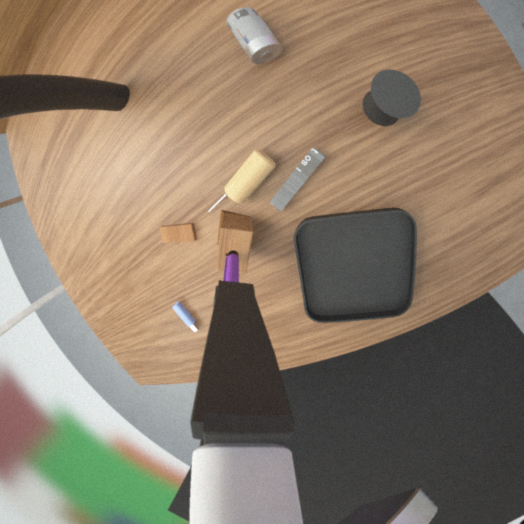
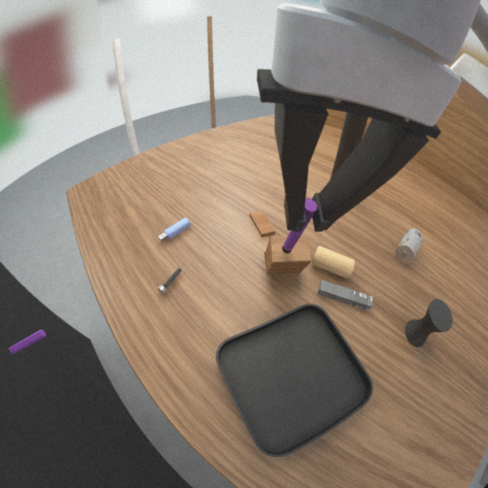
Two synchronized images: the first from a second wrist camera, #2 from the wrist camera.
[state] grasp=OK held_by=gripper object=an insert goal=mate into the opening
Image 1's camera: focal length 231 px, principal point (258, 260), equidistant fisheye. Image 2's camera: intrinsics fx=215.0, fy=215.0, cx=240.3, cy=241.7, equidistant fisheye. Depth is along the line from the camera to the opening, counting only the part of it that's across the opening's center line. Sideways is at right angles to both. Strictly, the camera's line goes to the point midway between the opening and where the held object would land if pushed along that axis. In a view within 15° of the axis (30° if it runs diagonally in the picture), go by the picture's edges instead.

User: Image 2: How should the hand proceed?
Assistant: It's lined up and straight, so guide it straight in.
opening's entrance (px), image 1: (233, 255)
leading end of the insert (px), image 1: (233, 259)
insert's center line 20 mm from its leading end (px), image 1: (232, 270)
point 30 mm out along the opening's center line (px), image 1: (232, 272)
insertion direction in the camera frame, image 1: [-0.07, -0.46, 0.88]
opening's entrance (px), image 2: (287, 248)
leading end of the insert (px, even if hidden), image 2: (288, 246)
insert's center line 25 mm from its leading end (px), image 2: (294, 236)
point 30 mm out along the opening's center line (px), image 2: (293, 236)
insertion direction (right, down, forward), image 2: [-0.01, 0.39, 0.92]
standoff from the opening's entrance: 7 mm
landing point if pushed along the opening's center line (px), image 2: (287, 248)
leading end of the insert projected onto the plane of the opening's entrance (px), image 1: (233, 255)
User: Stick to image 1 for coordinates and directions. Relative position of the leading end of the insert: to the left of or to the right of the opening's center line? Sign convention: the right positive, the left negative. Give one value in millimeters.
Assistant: 0
